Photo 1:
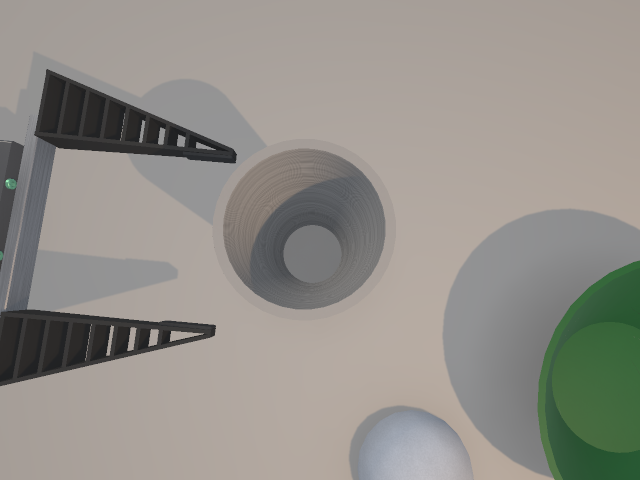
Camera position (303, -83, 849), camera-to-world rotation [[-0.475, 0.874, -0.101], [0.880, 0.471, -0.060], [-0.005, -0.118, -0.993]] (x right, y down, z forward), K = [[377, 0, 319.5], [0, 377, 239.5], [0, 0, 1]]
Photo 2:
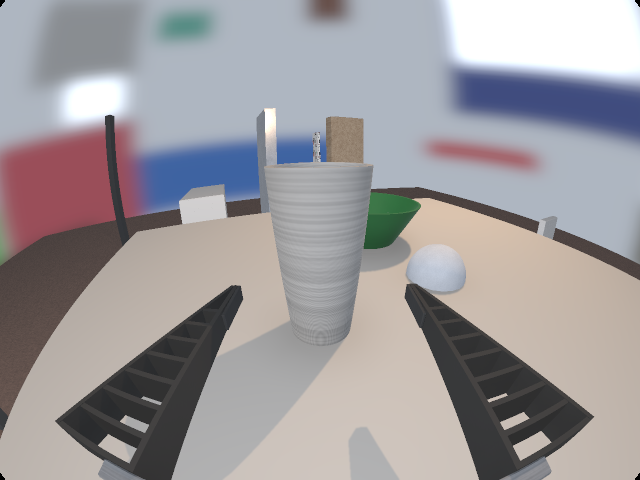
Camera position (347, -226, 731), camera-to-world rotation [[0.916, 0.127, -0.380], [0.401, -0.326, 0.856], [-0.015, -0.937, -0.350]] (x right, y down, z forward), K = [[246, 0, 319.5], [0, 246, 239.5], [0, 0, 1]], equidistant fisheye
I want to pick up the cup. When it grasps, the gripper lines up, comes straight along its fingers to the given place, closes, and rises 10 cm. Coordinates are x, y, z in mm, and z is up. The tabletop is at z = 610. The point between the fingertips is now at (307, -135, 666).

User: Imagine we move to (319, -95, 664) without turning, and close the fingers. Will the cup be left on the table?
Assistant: Yes
